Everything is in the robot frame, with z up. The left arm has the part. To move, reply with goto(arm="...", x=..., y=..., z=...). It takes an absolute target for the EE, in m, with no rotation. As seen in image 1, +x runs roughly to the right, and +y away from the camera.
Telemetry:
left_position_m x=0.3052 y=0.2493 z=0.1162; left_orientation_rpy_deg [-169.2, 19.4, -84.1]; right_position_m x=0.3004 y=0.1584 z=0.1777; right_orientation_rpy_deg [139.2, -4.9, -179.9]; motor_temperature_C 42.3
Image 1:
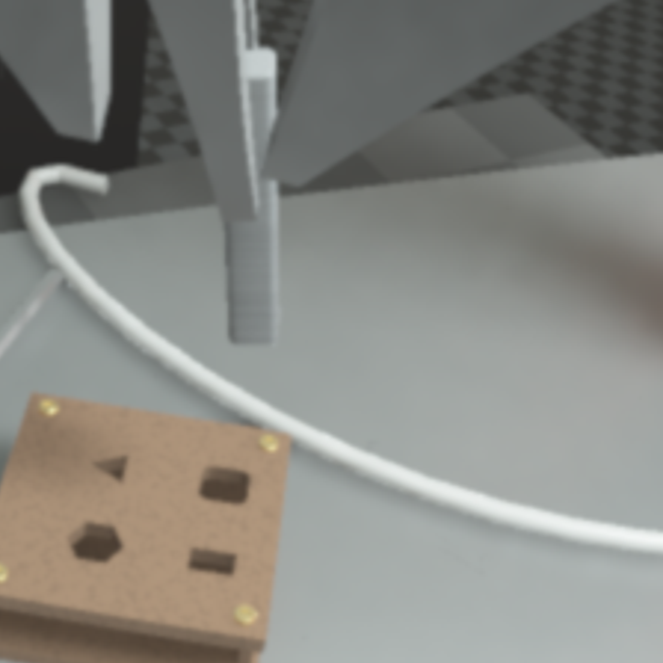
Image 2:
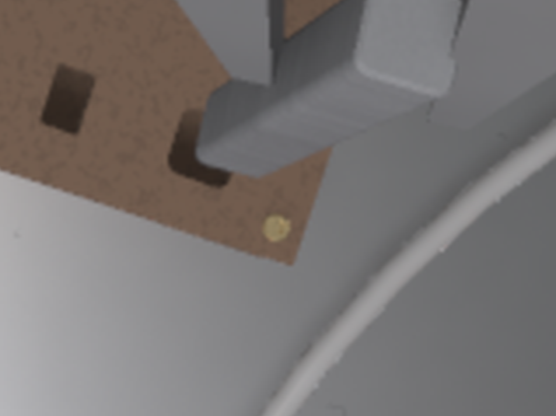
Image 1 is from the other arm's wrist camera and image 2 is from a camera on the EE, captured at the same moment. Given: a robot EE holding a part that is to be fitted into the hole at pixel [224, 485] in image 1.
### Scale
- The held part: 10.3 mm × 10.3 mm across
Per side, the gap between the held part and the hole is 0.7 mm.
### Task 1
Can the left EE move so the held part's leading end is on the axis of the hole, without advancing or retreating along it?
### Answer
goto(arm="left", x=0.3042, y=0.2584, z=0.1162)
